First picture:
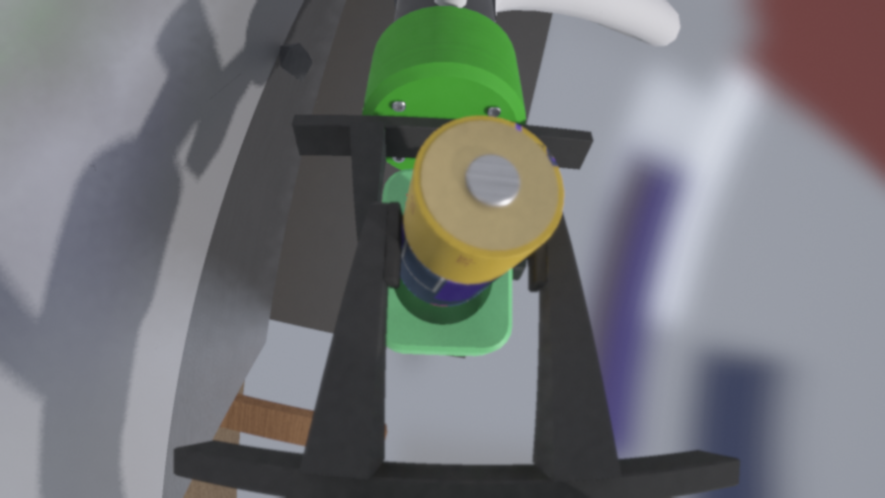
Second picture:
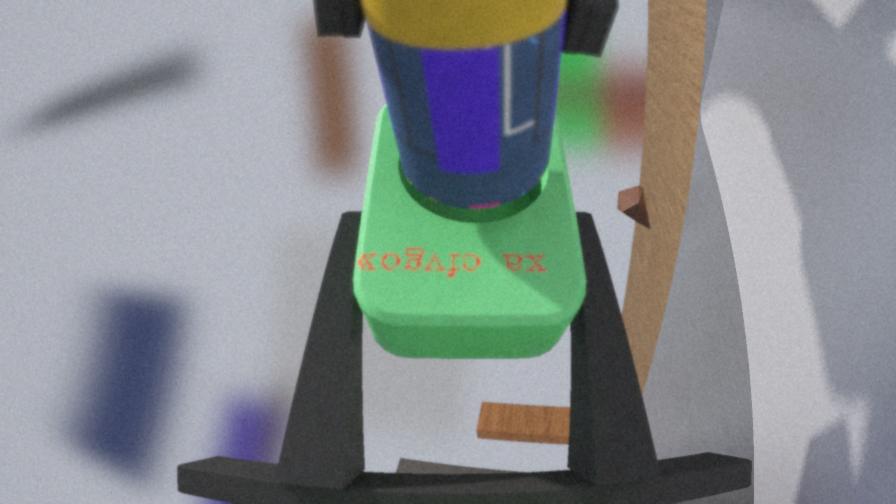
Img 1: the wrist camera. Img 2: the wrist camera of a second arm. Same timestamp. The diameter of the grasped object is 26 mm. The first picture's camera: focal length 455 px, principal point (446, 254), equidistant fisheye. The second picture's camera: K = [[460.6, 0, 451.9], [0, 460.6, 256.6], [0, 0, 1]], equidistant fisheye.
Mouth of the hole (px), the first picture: (442, 274)
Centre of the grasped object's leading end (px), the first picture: (444, 258)
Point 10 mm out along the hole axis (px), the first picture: (445, 265)
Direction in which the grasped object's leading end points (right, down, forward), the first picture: [-0.16, 0.26, 0.95]
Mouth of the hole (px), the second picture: (473, 161)
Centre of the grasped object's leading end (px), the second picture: (475, 150)
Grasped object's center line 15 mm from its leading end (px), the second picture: (470, 82)
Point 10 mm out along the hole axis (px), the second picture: (475, 122)
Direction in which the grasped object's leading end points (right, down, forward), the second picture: [0.08, 0.50, 0.86]
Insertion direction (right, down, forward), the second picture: [0.00, 0.50, 0.87]
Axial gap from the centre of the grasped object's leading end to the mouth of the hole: 6 mm
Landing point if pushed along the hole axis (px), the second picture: (473, 172)
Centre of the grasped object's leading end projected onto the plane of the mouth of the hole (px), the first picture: (443, 264)
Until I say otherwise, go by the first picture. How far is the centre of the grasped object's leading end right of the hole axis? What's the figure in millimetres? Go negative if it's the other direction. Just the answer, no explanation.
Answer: 0
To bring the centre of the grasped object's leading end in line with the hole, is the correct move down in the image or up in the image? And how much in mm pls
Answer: 3 mm down
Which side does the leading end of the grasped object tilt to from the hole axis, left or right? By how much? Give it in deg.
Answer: 5° left
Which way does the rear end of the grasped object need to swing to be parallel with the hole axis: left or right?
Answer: Left
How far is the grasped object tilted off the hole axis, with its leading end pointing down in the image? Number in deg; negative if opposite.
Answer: 0
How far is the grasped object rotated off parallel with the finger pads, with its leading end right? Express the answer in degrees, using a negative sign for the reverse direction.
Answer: -9
